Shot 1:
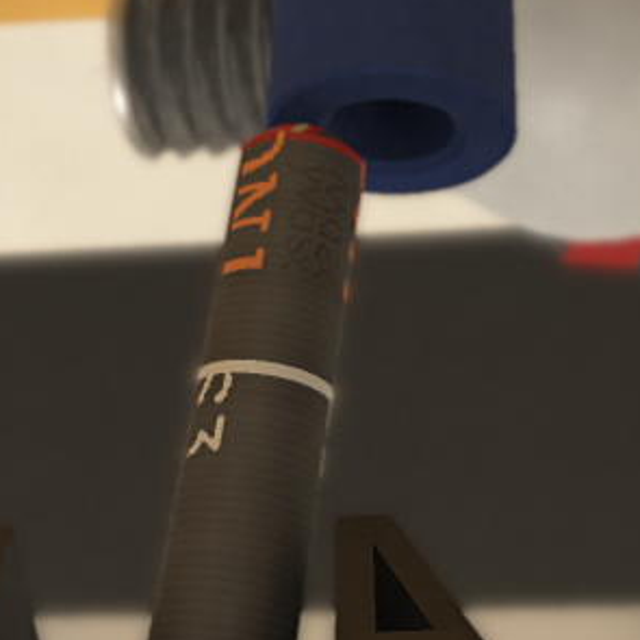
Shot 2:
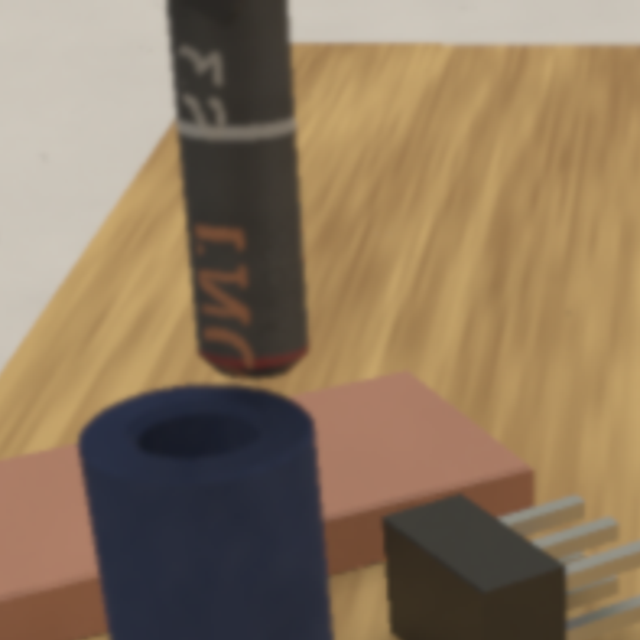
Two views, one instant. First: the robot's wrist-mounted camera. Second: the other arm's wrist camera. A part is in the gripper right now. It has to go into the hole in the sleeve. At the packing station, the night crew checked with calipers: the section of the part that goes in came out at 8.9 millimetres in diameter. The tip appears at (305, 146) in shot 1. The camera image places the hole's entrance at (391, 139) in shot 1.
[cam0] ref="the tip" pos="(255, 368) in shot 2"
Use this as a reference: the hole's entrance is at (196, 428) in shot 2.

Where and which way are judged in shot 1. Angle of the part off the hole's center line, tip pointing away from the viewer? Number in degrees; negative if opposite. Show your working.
If it were straight, the part would be seen about 60° from end-on
It's seen about 61° from end-on
Its back end leans 61 - 60 = 1° away from the viewer, so its tip points toward the viewer
Final answer: -1
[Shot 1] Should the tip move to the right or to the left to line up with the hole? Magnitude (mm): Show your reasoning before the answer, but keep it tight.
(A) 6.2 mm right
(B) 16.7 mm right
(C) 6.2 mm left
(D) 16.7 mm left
Tip at (305, 146), hole at (391, 139)
Gap along the axis ≈ 2.6 mm
Pushed straight in, it lands at (307, 114)
Its miss has a component of 84.8 px to the left
Scale that way ≈ 13.77 px/mm
Offset = 84.8 / 13.77 = 6.2 mm
Final answer: A
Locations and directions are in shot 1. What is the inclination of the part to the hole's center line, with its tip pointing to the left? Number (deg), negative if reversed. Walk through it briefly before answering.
Tip at (305, 146)
30 mm back along its center line: (234, 572)
If it were straight, that would be at (282, 574)
The difference has a component of 48.2 px to the left
At about 16.55 px/mm, that's 48.2 / 16.55 = 2.9 mm
Its back end leans asin(2.9 / 30) = 6° that way, so its tip points to the right
Final answer: -6
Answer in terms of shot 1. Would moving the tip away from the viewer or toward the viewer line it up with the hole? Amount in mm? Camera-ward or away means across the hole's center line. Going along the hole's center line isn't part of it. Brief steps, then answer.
Shot 1: tip at (305, 146), hole at (391, 139)
Shot 2: tip at (255, 368), hole at (196, 428)
Let g be the gap along the axis, d the offset away from shot 1's camera, and s the offset to the right in shot 1
s ≈ -6.2 mm
In shot 1 it looks 0.7 mm out along the axis: 0.86 g + 0.51 d + 0.02 s = 0.7
In shot 2 it looks 5.2 mm across the axis (right is positive): -0.91 d - 0.4 s = 5.2
Solving: g = 2.7 mm, d = -3.0 mm
Final answer: 3.0 mm away
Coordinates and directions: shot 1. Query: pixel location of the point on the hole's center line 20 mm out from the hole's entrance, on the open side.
(385, 396)
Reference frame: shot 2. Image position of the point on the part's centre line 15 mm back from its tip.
(239, 169)
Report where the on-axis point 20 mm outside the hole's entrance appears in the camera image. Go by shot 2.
(163, 164)
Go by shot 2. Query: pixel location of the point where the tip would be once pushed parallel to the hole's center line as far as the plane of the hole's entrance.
(258, 400)
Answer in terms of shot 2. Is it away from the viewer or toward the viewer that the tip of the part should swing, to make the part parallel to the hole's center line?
away
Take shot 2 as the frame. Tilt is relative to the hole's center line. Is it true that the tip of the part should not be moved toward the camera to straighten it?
Yes
